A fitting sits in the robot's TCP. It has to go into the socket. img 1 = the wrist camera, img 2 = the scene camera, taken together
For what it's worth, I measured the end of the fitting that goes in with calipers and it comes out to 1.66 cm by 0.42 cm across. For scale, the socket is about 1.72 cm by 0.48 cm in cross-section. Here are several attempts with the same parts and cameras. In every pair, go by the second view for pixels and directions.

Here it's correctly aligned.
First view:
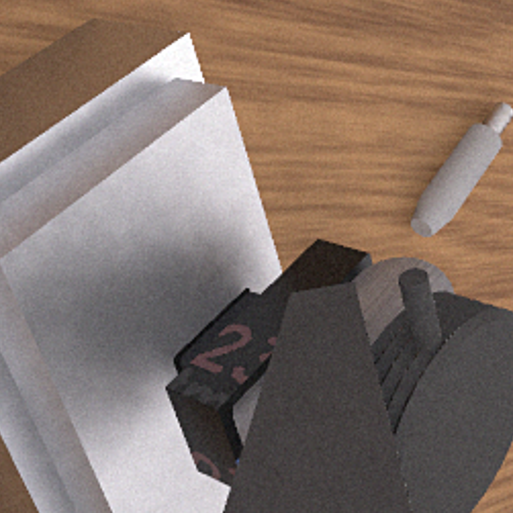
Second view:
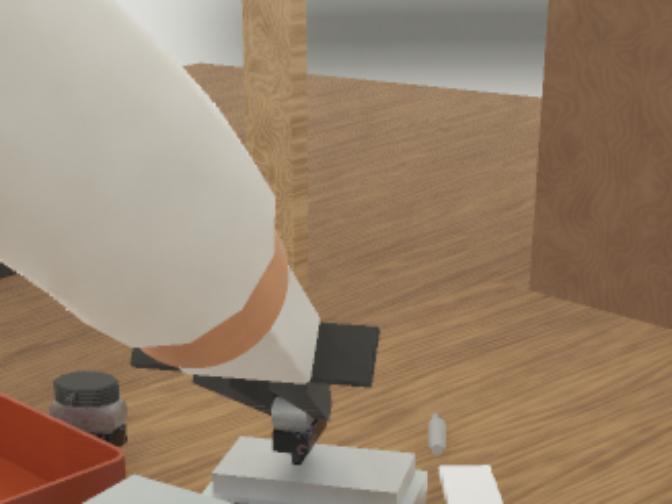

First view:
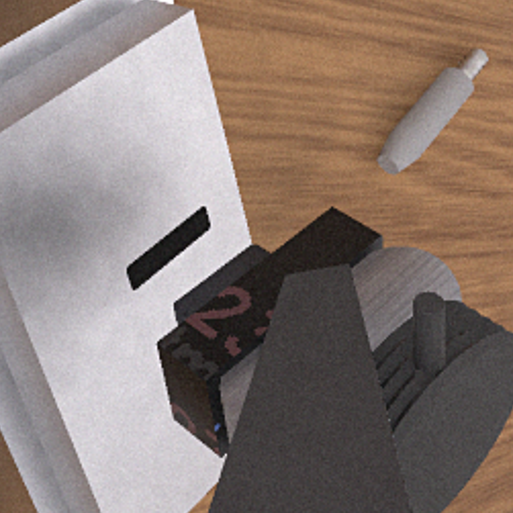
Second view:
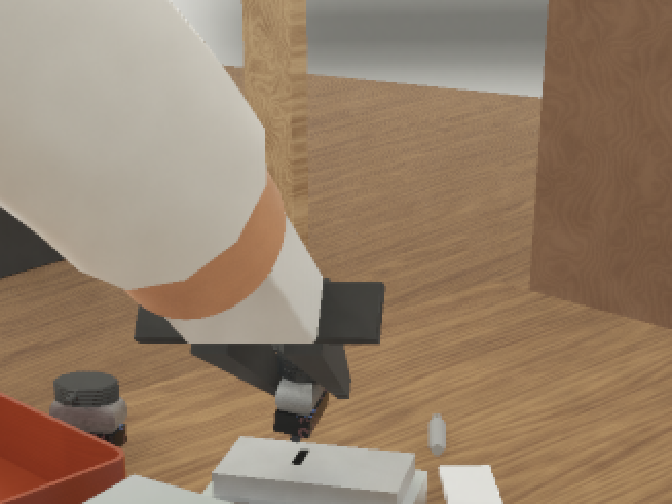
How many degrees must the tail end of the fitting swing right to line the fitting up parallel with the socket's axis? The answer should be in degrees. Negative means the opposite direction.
-6
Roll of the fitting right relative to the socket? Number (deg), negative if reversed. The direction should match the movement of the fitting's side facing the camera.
0
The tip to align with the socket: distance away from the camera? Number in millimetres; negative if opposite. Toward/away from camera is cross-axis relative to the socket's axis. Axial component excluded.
2.2
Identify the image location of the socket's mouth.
x=300, y=456
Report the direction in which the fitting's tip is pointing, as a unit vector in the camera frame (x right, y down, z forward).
[-0.08, 0.85, 0.53]

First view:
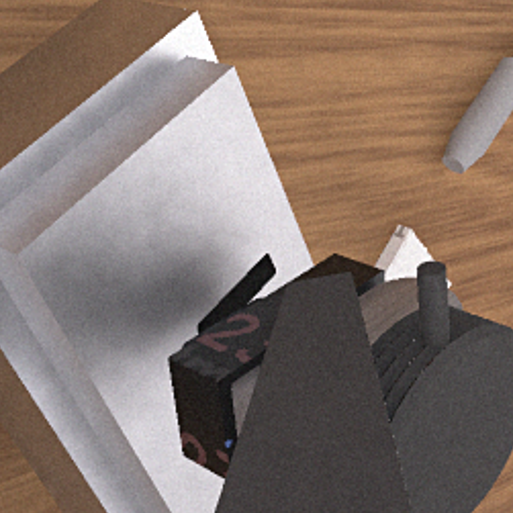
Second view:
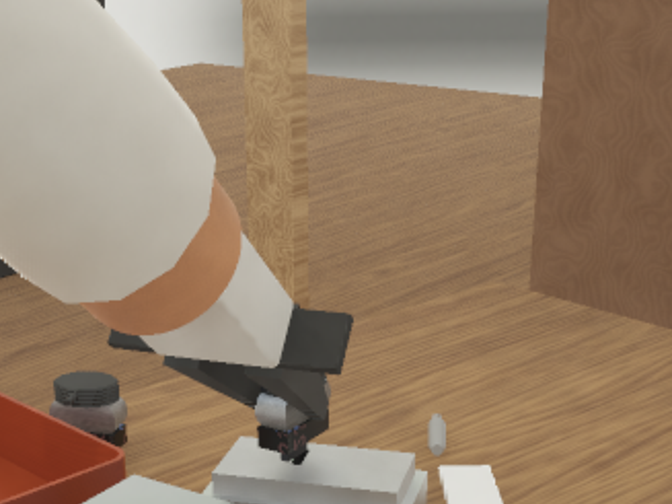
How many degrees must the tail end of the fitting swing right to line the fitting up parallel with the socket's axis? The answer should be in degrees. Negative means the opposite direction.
0
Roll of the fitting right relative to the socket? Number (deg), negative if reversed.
-18
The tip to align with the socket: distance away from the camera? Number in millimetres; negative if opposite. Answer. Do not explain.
6.1
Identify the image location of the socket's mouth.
x=300, y=456
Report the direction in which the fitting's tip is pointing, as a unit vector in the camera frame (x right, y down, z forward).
[0.03, 0.90, 0.43]
